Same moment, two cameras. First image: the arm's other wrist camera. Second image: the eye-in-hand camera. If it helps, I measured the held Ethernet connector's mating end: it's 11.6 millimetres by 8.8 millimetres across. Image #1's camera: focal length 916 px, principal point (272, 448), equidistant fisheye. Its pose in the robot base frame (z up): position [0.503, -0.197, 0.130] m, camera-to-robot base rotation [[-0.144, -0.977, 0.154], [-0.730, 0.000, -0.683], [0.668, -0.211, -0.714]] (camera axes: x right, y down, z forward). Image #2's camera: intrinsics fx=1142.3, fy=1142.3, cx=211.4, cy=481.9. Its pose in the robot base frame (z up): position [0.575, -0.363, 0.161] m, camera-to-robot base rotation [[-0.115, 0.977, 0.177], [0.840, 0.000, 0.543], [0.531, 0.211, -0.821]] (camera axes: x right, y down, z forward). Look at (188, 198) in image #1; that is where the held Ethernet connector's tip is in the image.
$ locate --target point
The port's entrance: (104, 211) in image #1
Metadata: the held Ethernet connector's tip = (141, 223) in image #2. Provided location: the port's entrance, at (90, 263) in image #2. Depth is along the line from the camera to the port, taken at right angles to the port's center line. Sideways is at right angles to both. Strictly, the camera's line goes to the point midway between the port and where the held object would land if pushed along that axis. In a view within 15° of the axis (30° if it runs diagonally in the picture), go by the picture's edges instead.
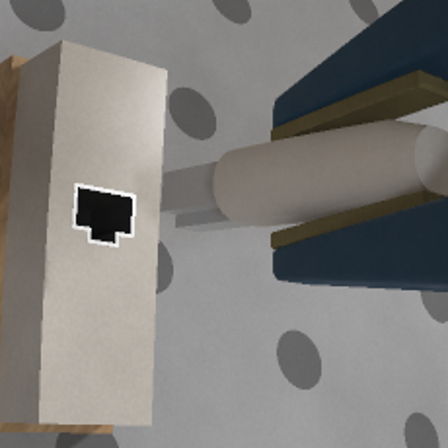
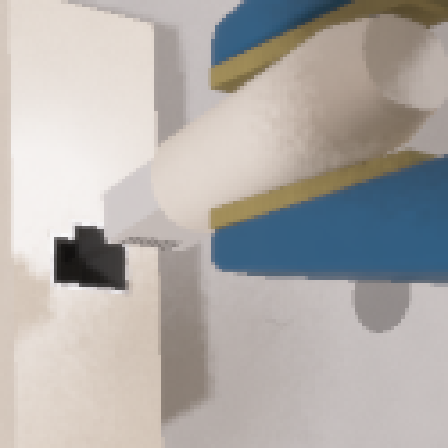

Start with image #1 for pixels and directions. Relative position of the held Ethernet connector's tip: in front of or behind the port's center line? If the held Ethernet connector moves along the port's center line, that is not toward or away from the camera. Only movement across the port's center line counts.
behind

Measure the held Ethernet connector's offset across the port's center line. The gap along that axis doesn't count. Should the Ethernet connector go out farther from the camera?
No

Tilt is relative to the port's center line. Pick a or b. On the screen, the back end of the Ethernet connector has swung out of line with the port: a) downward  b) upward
a

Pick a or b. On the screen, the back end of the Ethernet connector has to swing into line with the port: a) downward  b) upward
b

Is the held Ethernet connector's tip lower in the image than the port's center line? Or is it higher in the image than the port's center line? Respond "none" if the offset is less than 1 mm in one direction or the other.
lower
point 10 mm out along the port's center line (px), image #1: (135, 201)
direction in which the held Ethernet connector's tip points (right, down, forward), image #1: [-0.68, -0.11, 0.72]
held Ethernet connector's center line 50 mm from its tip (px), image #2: (392, 71)
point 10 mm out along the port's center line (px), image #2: (122, 249)
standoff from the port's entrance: 21.2 mm
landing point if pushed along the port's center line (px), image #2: (71, 256)
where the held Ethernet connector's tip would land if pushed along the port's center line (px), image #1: (118, 217)

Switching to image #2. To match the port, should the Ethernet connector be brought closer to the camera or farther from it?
Farther

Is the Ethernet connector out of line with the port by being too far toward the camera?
Yes
